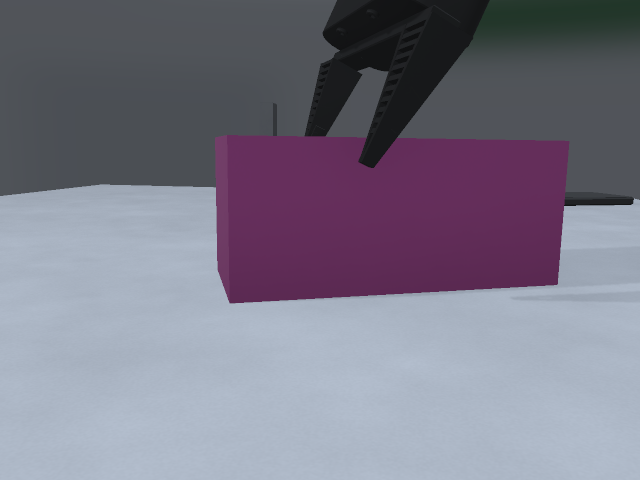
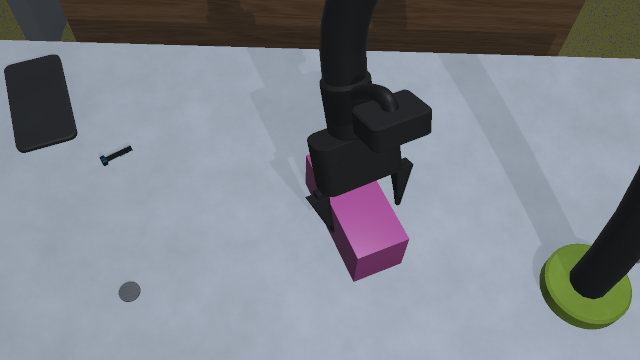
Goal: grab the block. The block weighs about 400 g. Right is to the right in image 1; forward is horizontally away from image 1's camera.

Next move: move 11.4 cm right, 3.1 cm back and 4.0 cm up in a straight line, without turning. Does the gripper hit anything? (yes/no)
yes
